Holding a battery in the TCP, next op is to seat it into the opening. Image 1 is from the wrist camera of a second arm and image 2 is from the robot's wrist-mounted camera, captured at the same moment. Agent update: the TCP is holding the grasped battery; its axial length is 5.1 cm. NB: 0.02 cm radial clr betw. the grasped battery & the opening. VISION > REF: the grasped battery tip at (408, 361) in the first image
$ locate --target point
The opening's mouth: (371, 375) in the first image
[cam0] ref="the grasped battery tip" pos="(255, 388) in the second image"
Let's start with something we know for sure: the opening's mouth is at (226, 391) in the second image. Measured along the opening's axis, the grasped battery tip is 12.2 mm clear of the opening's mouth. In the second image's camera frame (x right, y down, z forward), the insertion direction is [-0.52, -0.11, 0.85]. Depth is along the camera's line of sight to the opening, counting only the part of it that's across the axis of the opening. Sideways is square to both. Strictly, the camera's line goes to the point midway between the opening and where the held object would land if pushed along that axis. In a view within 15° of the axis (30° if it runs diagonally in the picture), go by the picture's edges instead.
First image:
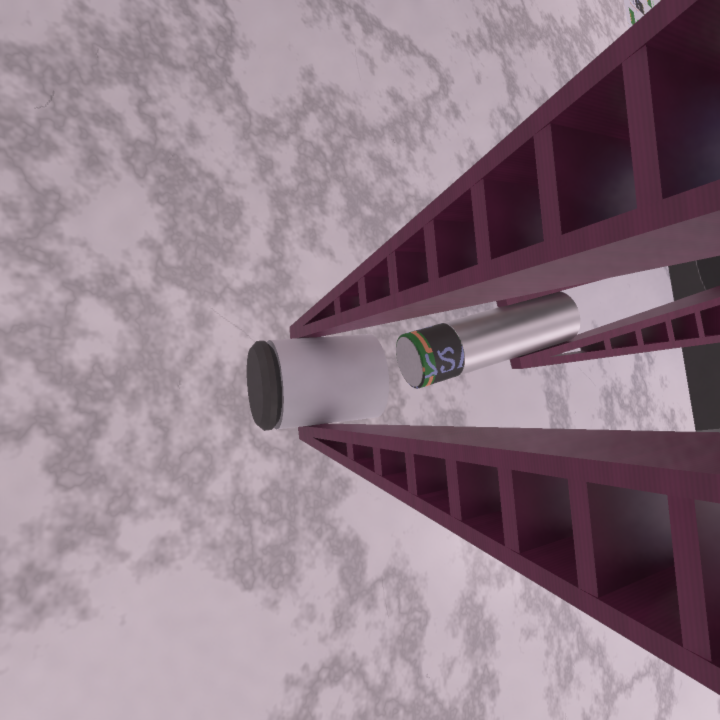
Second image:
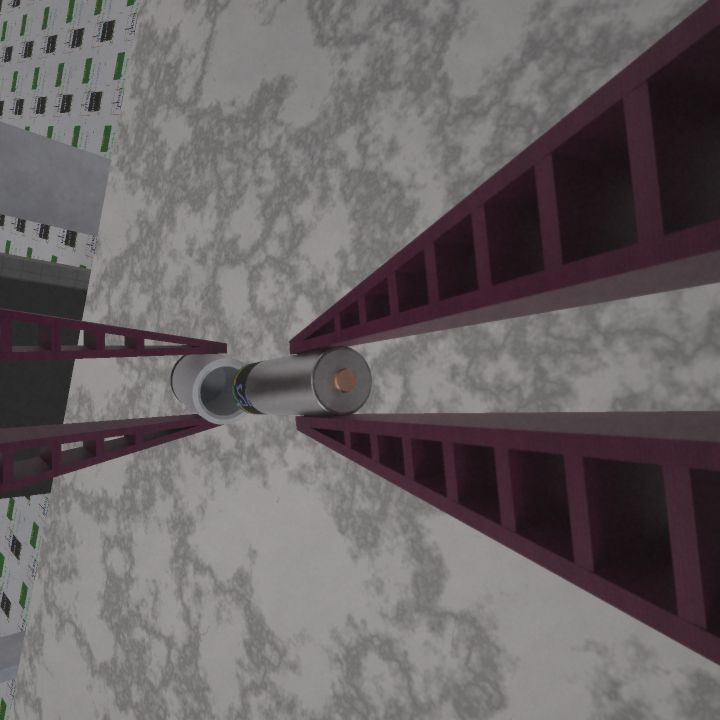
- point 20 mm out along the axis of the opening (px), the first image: (445, 369)
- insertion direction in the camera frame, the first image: [-0.93, 0.07, -0.37]
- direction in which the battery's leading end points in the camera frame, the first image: [-0.90, 0.26, -0.36]
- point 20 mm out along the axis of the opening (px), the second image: (250, 403)
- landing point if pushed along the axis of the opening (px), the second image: (240, 382)
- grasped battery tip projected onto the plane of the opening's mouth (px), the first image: (363, 365)

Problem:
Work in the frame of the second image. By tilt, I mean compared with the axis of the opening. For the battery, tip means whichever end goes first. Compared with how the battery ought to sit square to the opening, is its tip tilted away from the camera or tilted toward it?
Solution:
Away from the camera

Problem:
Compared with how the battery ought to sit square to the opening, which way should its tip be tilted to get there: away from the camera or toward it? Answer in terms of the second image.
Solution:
Toward it

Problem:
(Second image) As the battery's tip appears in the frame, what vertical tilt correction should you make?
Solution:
Tip tilted up

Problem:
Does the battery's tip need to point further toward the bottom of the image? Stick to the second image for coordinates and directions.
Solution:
No

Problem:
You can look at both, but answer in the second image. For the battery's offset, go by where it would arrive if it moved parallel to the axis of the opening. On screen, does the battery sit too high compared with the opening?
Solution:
Yes

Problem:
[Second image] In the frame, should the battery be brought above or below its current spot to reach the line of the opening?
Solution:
Below

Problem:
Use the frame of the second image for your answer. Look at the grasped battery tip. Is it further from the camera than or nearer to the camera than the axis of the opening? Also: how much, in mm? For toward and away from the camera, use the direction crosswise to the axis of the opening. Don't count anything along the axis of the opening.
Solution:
further, 2.8 mm

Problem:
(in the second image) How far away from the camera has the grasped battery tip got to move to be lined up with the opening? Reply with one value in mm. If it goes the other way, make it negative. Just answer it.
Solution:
-2.8

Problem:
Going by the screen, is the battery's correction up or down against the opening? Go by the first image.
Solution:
The correction is down on the screen.
